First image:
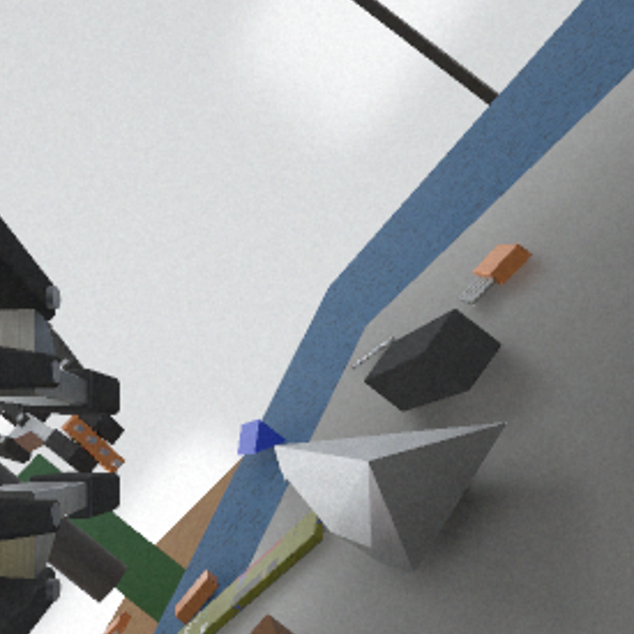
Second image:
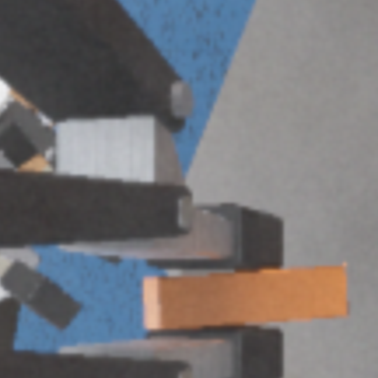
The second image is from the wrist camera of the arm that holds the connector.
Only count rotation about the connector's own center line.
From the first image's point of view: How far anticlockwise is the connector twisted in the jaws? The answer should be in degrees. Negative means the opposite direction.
-4

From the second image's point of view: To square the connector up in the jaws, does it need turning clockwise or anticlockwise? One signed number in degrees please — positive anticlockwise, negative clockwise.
-4
